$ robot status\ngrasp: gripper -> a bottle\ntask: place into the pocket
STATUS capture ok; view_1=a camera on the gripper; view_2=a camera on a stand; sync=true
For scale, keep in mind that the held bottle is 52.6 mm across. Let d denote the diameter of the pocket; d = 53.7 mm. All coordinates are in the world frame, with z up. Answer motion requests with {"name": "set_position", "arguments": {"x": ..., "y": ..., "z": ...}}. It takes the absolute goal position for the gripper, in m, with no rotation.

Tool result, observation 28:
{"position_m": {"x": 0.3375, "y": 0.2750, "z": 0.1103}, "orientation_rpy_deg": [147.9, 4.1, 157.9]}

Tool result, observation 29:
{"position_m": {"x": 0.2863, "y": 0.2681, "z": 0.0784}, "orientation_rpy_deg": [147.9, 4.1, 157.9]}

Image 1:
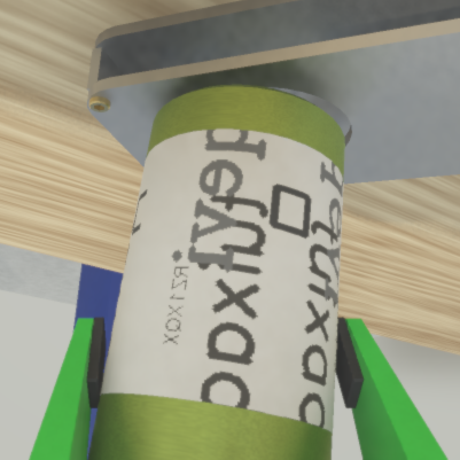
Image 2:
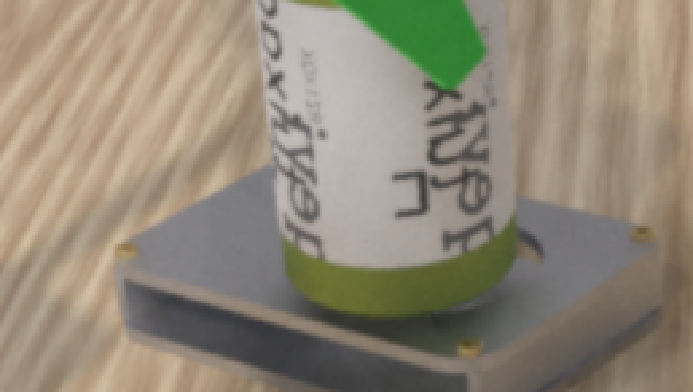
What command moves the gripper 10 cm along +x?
{"name": "set_position", "arguments": {"x": 0.3863, "y": 0.2681, "z": 0.0784}}
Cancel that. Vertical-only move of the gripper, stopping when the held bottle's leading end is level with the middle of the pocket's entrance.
{"name": "set_position", "arguments": {"x": 0.2863, "y": 0.2681, "z": 0.0744}}
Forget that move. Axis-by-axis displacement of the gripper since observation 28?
{"x": -0.0512, "y": -0.0069, "z": -0.0319}
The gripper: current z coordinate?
0.0784 m
